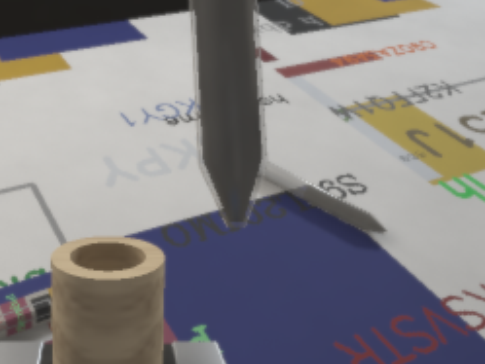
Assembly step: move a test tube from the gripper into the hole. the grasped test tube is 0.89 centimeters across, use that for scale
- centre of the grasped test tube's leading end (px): [236, 227]
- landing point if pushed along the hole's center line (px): [234, 280]
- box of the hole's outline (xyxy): [69, 242, 145, 271]
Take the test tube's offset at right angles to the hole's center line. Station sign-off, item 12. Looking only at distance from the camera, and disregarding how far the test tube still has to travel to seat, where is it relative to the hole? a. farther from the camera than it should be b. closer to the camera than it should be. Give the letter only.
b
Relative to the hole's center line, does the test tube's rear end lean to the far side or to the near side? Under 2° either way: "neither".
far side
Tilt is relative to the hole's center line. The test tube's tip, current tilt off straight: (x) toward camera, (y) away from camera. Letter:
x
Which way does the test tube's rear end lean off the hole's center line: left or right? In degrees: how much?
left, 4°
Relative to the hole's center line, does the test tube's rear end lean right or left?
left
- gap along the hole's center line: 7.2 mm
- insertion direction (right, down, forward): [0.00, 0.99, 0.16]
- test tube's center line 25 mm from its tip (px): [225, 38]
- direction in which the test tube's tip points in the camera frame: [0.03, 0.99, -0.13]
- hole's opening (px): [107, 255]
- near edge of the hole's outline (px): [103, 271]
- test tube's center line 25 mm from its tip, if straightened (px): [243, 31]
